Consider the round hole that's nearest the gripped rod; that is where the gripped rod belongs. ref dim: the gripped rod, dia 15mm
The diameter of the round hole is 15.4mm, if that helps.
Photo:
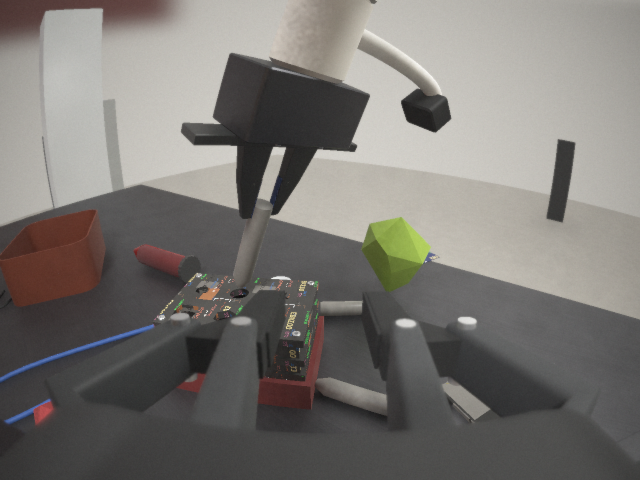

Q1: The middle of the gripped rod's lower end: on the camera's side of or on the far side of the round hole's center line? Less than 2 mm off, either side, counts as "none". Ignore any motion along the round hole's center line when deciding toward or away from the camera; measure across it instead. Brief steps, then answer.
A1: Lower end at (240, 284), round hole at (239, 293)
Gap along the axis ≈ 7.9 mm
Pushed straight in, it lands at (241, 293)
Its miss has a component of 0.1 px away from the camera
Scale that way ≈ 0.63 px/mm
Offset = 0.1 / 0.63 = 0.2 mm
Answer: none

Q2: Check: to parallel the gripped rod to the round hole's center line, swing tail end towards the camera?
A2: no

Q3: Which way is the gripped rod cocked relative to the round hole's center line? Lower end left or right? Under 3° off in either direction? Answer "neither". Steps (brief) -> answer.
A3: Lower end at (240, 284)
50 mm back along its center line: (254, 232)
If it were straight, that would be at (233, 224)
The difference has a component of 19.5 px right
At about 1.39 px/mm, that's 19.5 / 1.39 = 14.0 mm
Its tail end leans asin(14.0 / 50) = 16° that way, so its lower end points left
Answer: left
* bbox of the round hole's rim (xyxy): [230, 288, 248, 298]
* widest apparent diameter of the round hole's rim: 19 px
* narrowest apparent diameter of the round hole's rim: 10 px
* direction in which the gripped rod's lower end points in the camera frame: [-0.33, 0.80, 0.49]
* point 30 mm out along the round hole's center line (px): (235, 259)
